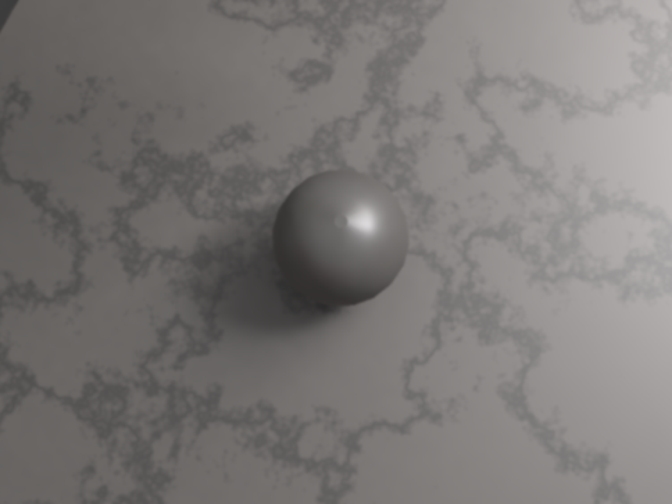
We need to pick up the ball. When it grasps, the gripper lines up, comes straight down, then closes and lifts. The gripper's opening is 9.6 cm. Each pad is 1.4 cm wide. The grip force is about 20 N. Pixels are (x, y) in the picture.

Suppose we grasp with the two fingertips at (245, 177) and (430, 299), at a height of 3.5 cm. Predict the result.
It's held firmly, and lifts cleanly.
